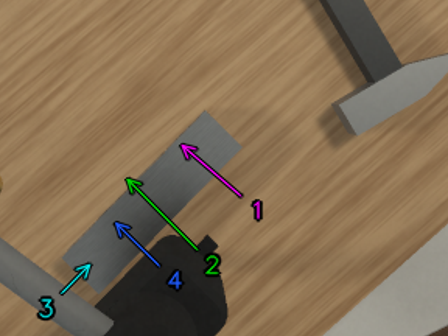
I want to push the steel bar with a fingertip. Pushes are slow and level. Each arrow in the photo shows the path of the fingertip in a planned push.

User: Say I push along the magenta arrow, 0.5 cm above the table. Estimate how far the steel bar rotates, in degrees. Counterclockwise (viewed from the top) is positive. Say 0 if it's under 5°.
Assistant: 22
